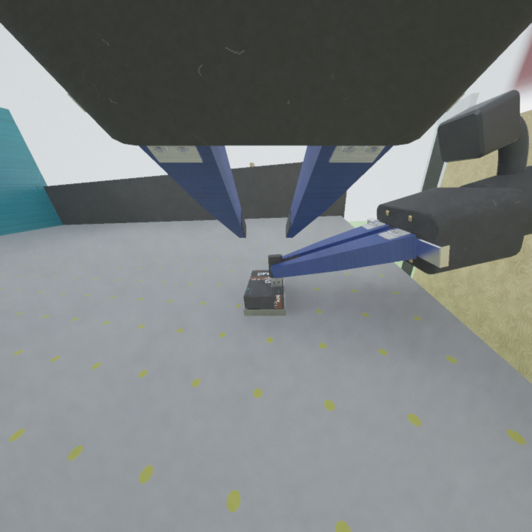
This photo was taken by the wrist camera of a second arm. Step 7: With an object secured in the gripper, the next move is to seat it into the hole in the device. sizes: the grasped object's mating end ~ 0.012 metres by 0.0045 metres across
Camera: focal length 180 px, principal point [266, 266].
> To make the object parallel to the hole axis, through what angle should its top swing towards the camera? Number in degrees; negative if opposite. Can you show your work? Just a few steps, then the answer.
If it were straight, the object would be seen about 60° from end-on
It's seen about 60° from end-on
Its top leans 60 - 60 = 0°
Answer: 0
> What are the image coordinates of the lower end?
[276, 285]
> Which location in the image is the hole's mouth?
[271, 281]
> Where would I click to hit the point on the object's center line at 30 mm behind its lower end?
[275, 261]
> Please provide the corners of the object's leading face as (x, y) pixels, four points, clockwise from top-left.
[270, 285], [281, 284], [282, 286], [271, 287]
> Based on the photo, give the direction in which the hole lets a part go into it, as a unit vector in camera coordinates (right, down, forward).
[0.06, 0.91, 0.40]
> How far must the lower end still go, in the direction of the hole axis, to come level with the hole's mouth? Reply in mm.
0.1 mm
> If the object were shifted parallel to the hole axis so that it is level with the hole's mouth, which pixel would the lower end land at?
[276, 285]
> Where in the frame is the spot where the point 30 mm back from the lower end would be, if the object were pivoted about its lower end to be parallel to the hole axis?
[275, 261]
